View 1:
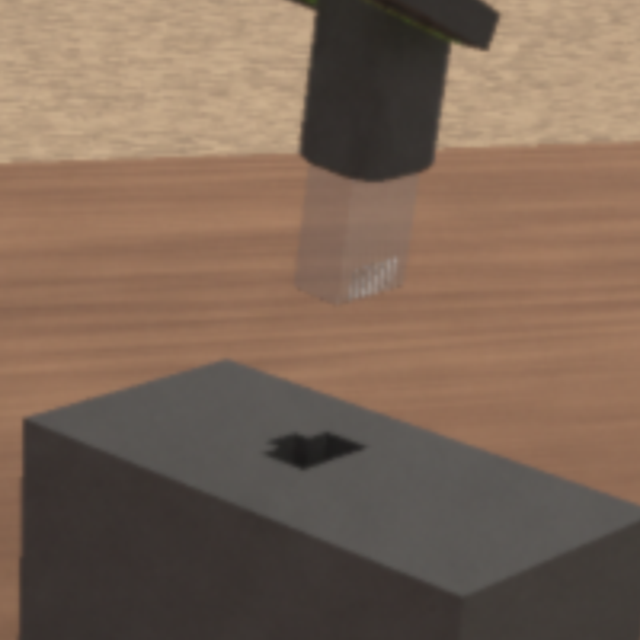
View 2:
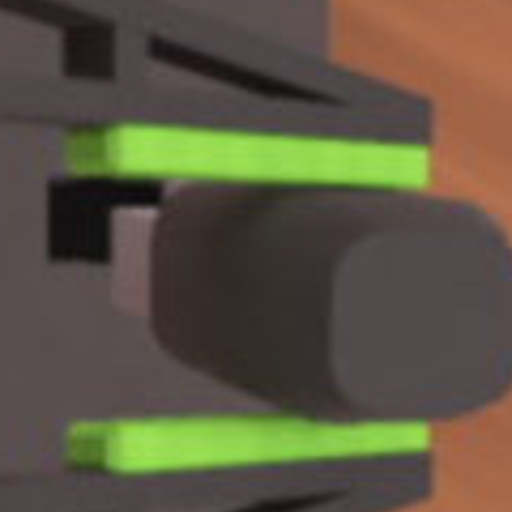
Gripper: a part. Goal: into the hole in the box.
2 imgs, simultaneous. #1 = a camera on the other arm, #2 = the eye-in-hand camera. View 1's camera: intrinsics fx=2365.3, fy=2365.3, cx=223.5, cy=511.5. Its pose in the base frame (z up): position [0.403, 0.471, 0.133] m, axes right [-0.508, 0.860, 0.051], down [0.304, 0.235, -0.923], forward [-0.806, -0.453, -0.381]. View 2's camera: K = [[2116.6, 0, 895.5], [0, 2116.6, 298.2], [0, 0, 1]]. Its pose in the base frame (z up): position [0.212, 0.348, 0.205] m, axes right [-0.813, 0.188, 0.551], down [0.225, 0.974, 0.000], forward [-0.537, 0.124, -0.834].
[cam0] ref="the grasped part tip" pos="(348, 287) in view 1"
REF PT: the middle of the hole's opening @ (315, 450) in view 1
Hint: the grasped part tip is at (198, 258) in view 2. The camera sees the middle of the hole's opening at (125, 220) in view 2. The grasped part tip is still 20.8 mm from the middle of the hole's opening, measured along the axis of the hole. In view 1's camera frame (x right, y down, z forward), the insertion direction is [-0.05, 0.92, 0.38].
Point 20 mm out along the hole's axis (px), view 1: (326, 287)
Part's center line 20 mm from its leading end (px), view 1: (371, 118)
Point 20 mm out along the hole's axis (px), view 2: (196, 211)
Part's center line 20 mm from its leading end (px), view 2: (281, 280)
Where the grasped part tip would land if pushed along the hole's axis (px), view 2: (124, 262)
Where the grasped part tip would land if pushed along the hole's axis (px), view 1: (335, 458)
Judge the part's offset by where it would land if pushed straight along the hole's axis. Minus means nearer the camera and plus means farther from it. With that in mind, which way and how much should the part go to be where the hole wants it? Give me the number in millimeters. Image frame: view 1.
+2.2 mm
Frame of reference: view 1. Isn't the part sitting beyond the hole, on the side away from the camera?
No
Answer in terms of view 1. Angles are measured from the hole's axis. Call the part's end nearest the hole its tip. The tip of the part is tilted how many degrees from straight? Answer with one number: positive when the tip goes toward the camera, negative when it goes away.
-4°
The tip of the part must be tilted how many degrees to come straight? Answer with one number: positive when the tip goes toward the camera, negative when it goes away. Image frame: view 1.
+4°
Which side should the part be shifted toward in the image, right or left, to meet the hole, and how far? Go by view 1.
Left, 2.5 mm
